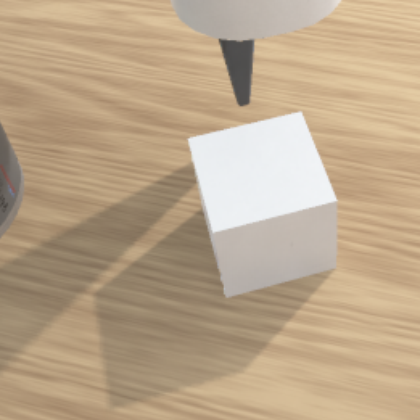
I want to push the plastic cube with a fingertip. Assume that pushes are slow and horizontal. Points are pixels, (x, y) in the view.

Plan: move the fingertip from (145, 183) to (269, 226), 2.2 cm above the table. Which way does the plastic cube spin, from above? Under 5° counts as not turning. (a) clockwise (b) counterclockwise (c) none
b

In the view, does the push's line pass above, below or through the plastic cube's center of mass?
Below it

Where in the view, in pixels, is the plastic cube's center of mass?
(263, 204)

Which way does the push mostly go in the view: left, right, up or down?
right
